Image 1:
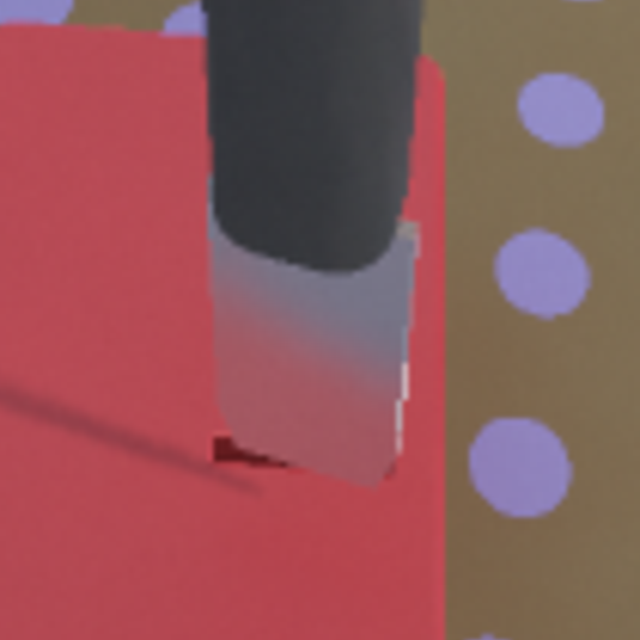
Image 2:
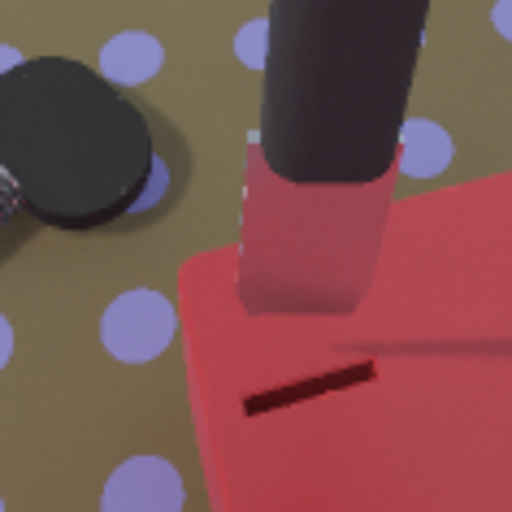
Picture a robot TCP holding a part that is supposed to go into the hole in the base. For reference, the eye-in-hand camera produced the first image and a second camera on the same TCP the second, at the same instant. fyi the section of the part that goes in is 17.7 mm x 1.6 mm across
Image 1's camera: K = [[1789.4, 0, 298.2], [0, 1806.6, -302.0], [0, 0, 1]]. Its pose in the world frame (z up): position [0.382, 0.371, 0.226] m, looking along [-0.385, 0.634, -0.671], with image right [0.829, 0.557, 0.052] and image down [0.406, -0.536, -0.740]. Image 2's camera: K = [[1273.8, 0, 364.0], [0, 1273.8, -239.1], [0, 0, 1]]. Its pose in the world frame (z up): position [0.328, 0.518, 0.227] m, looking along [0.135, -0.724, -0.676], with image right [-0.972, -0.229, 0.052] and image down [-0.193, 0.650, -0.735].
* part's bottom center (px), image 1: x=307, y=465
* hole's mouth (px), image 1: x=302, y=453
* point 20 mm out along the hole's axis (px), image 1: x=313, y=357
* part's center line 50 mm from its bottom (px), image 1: x=311, y=165
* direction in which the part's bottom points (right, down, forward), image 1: [0.00, 0.75, 0.66]
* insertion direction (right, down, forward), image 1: [-0.05, 0.74, 0.67]
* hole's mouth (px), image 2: x=311, y=386
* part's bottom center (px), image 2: x=299, y=312
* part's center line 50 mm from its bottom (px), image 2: x=330, y=111
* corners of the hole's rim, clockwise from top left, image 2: x=244, y=396, x=372, y=358, x=378, y=376, x=248, y=415
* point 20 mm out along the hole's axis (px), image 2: x=315, y=323
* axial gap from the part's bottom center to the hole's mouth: 10 mm
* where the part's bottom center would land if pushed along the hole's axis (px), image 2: x=298, y=344
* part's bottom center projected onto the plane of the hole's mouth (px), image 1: x=301, y=512
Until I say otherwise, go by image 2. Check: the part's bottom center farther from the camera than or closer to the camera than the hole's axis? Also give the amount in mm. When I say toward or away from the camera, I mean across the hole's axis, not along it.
farther, 6 mm
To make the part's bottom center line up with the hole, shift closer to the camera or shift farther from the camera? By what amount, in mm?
closer, 6 mm
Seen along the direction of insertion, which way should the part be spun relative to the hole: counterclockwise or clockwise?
It should be spun counterclockwise.
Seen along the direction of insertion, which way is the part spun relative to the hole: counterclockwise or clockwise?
It's spun clockwise.
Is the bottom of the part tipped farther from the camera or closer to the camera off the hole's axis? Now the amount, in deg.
0°
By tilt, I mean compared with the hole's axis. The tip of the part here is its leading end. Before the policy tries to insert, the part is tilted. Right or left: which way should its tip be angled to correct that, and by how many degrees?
Right, 3 degrees
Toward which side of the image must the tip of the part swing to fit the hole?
Right
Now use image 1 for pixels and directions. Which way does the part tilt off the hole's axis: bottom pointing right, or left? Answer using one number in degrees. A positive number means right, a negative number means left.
+3
